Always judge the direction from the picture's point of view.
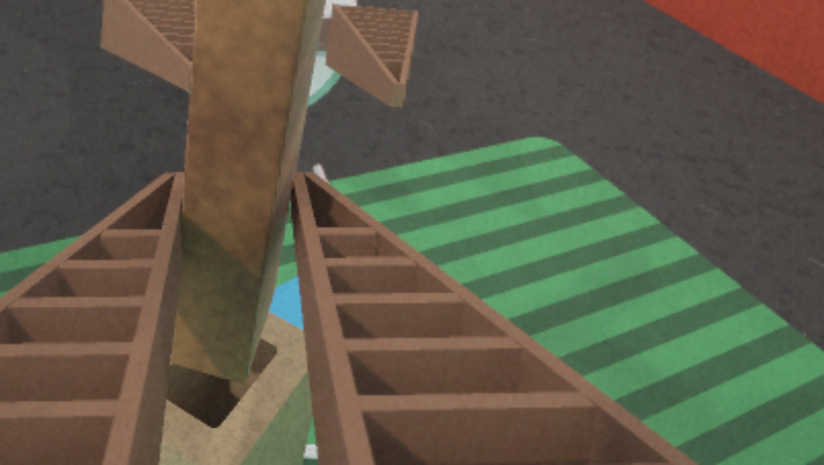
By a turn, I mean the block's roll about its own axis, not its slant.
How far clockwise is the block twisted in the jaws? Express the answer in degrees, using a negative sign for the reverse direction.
16
